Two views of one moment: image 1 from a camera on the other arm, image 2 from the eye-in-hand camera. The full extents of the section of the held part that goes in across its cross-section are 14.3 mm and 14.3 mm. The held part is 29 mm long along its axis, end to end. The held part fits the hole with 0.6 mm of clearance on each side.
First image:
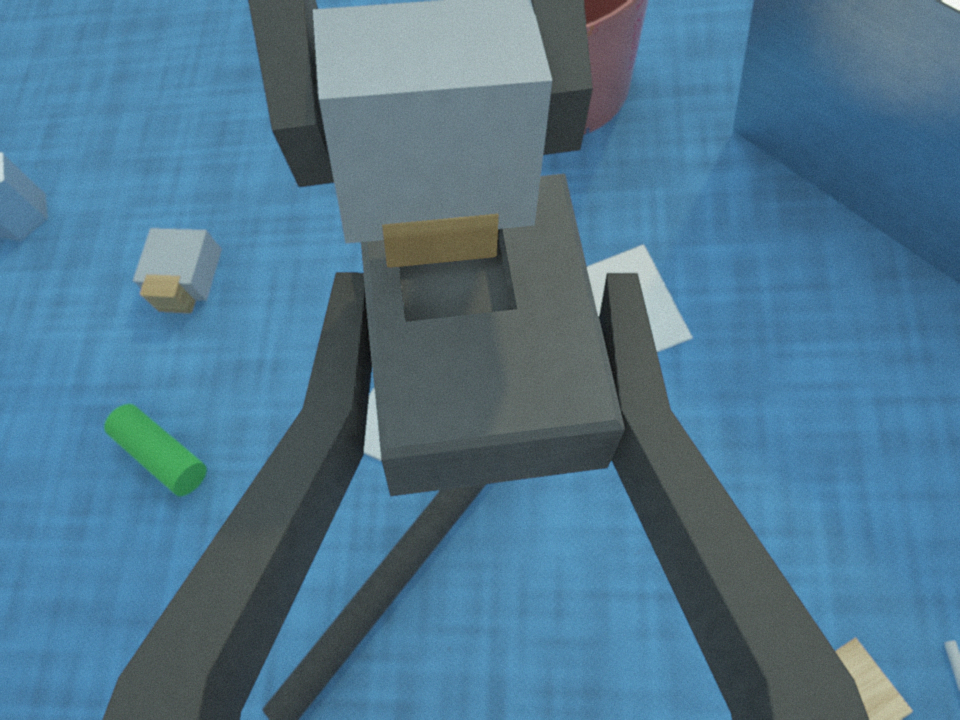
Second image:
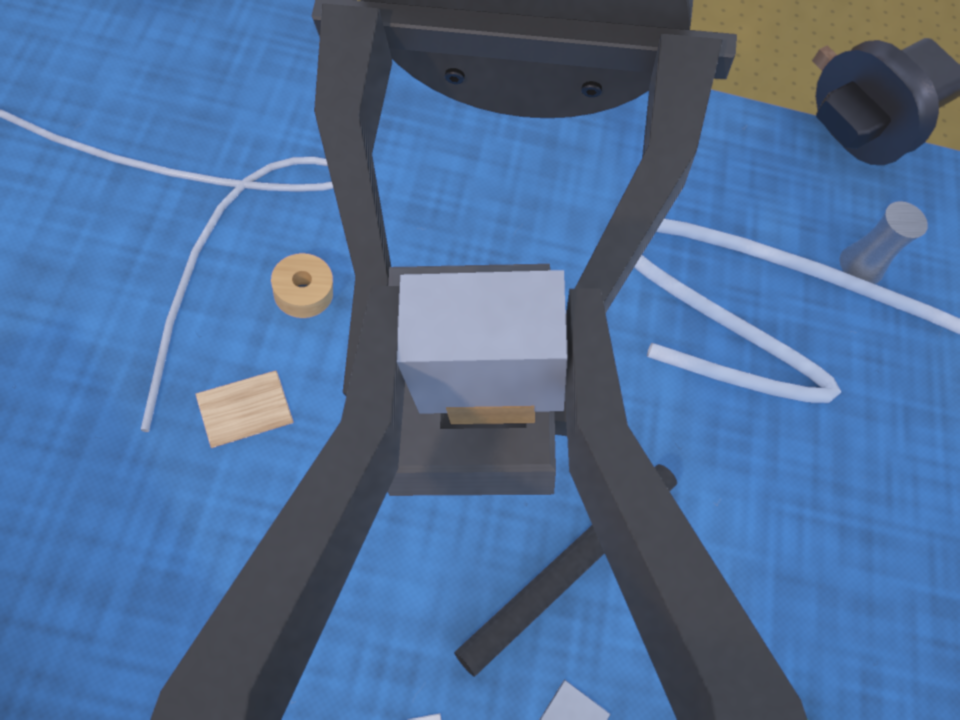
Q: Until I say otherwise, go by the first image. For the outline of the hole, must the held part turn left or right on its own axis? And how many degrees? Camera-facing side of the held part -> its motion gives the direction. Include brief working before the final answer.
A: Across its tip, its midline runs from x=385, y=226 to x=485, y=217
Matched to the hole, that would run from x=385, y=226 to x=485, y=217
So it's rolled about 0°
Answer: 0 degrees
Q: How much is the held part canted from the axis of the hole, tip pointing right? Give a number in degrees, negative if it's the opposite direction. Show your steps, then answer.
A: Tip at x=435, y=222
20 mm back along its center line: x=431, y=110
If it were straight, that would be at x=430, y=116
The difference has a component of 1.8 px right
At about 8.75 px/mm, that's 1.8 / 8.75 = 0.2 mm
Its rear end leans asin(0.2 / 20) = 1° that way, so its tip points left
Answer: -1
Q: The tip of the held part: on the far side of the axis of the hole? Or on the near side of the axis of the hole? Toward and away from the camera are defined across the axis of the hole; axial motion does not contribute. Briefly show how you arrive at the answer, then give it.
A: The first image: tip at x=435, y=222, hole at x=454, y=268
The second image: tip at x=493, y=385, hole at x=483, y=388
Let g be the gap along the axis, d the offset away from the first image's camera, and s the offset to the right in the first image
s ≈ -2.3 mm
In the first image it looks 6.2 mm out along the axis: 0.55 g + 0.84 d + 0.01 s = 6.2
In the second image it looks 0.3 mm out along the axis: 0.39 g - 0.9 d + 0.2 s = 0.3
Solving: g = 7.6 mm, d = 2.4 mm
Answer: Far side
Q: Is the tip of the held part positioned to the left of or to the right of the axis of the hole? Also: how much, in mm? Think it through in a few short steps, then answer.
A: Tip at x=435, y=222, hole at x=454, y=268
Gap along the axis ≈ 7.7 mm
Pushed straight in, it lands at x=437, y=254
Its miss has a component of 16.5 px left
Scale that way ≈ 7.03 px/mm
Offset = 16.5 / 7.03 = 2.3 mm
Answer: Left, 2.3 mm
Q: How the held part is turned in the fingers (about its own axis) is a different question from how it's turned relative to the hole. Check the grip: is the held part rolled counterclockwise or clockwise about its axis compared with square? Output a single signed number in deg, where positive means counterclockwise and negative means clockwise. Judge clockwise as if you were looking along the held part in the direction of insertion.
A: +1
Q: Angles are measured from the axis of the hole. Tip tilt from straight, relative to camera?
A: 3° toward the camera.
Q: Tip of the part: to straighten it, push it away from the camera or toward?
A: Away
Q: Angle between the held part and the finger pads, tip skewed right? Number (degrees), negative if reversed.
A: -4
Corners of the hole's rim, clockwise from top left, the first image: x=394, y=229, x=500, y=218, x=517, y=309, x=405, y=322
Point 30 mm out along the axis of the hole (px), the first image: x=451, y=118
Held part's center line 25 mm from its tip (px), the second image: x=483, y=327
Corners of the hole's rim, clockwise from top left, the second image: x=442, y=350, x=525, y=349, x=526, y=428, x=440, y=429
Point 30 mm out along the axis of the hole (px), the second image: x=473, y=312
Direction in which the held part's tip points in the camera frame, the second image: [0.07, 0.36, 0.93]
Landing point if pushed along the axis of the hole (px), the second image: x=495, y=401
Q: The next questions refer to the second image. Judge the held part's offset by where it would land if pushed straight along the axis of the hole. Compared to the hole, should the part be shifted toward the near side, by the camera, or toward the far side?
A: Toward the far side, 2.9 mm.
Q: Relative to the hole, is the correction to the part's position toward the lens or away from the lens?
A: Away from the lens
